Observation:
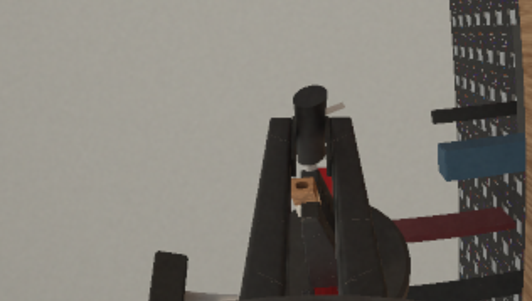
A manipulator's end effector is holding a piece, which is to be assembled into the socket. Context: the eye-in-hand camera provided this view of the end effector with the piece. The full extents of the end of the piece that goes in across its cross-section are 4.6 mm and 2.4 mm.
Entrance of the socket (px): (301, 185)
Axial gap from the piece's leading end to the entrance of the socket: 11.7 mm
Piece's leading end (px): (311, 168)
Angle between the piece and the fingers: 68 deg
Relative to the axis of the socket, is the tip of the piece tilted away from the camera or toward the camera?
Away
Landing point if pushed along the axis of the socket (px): (315, 182)
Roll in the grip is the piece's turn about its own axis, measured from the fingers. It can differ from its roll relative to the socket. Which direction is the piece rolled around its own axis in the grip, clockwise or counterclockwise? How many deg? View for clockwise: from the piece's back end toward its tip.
Hard to tell from this view: probably between 10 deg clockwise and 28 deg counterclockwise. A closer look or another angle would help.
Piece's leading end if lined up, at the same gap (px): (297, 171)
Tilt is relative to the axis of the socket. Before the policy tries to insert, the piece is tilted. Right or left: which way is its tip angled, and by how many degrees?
Left, 6 degrees
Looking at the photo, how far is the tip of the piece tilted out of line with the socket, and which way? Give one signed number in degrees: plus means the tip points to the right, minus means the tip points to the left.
-6°
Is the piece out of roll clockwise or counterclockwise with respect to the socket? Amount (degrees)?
Hard to tell from this view: probably between 9 deg counterclockwise and 47 deg counterclockwise. I'd look again from closer, or from another side.
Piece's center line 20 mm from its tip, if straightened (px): (303, 139)
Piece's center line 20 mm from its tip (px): (311, 142)
